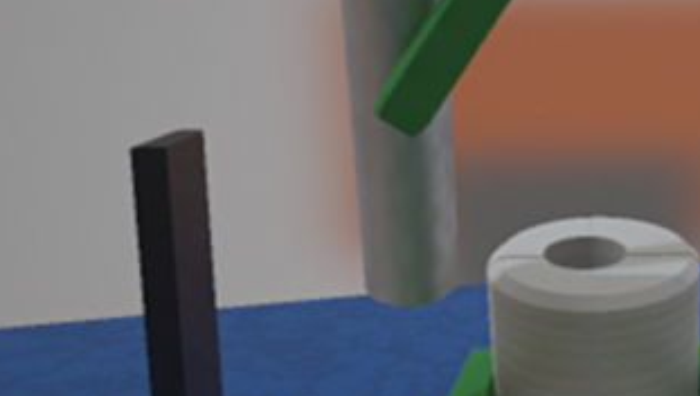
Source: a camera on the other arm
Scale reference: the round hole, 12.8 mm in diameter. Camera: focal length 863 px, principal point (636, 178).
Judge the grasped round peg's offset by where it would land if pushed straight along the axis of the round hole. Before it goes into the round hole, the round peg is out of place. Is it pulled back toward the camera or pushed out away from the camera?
Pulled back
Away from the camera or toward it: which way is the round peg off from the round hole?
toward
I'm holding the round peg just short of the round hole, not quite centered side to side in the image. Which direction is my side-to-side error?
Leftward.
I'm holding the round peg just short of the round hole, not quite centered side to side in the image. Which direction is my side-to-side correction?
Rightward.
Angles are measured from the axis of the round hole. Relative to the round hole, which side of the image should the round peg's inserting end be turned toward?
Right
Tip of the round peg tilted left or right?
Left
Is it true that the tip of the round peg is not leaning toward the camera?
Yes
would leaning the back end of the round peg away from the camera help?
yes
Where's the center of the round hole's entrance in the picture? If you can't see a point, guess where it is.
(585, 252)
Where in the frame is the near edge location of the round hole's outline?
(590, 269)
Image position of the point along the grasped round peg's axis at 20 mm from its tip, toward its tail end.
(404, 149)
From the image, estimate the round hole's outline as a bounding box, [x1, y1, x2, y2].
[543, 236, 627, 269]
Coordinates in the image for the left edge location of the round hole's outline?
(543, 255)
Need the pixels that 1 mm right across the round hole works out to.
6.5
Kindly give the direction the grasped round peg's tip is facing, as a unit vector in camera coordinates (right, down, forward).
[-0.04, 0.93, 0.37]
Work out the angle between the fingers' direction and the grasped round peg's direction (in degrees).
37
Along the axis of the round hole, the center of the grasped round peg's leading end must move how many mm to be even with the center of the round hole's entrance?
0.7 mm
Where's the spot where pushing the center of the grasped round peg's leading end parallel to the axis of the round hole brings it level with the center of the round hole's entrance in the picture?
(413, 290)
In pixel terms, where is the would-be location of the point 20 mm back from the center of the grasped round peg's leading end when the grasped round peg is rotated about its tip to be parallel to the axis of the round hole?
(399, 146)
